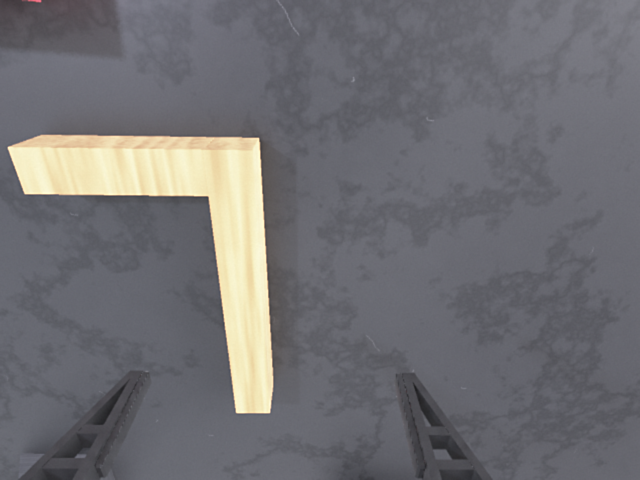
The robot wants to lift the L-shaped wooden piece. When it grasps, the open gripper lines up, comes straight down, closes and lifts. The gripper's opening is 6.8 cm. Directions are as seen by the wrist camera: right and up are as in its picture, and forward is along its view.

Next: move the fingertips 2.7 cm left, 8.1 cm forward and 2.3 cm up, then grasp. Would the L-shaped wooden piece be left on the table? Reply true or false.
false

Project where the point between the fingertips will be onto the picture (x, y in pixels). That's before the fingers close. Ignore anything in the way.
(239, 271)

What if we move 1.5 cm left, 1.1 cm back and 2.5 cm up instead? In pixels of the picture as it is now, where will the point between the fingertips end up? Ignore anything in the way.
(206, 293)

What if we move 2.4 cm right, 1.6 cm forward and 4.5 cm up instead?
(352, 218)
